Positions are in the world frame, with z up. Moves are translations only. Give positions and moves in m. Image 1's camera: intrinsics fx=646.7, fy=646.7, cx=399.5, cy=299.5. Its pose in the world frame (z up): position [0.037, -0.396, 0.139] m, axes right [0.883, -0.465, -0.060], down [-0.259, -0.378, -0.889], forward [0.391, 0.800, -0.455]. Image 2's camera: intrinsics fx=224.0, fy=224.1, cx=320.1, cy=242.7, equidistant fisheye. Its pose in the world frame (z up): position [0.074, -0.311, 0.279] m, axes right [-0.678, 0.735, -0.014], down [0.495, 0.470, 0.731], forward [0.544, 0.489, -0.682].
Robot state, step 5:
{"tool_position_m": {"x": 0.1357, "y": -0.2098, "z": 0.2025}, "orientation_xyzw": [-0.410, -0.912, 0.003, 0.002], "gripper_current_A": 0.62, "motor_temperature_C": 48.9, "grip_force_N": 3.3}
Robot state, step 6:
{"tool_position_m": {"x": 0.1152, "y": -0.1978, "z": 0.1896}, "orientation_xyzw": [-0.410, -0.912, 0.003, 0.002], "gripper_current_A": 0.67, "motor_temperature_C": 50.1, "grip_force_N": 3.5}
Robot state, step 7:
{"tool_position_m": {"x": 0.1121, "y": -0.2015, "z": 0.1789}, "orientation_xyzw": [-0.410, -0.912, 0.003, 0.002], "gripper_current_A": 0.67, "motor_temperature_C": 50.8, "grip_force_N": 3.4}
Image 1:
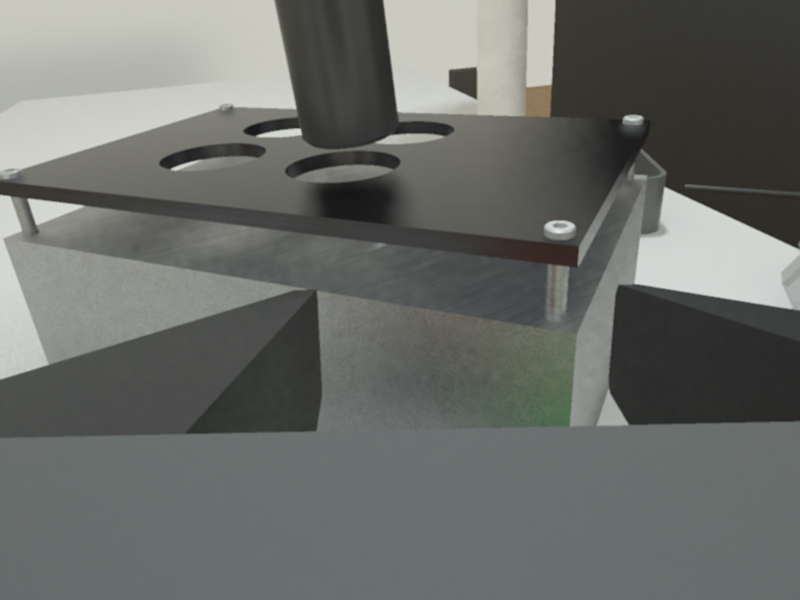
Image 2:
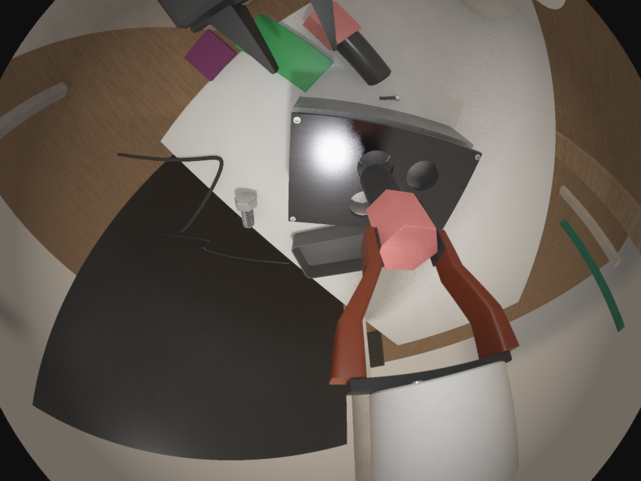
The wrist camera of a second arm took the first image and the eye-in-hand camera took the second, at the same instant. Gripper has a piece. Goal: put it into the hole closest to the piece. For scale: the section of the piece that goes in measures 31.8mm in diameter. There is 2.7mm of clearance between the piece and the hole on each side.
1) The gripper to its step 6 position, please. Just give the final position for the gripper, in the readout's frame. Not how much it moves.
{"x": 0.1152, "y": -0.1978, "z": 0.1896}
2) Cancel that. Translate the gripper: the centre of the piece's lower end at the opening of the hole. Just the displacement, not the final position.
{"x": -0.0060, "y": -0.0049, "z": -0.0078}
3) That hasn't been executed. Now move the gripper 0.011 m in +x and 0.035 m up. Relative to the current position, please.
{"x": 0.0110, "y": 0.0000, "z": 0.0350}
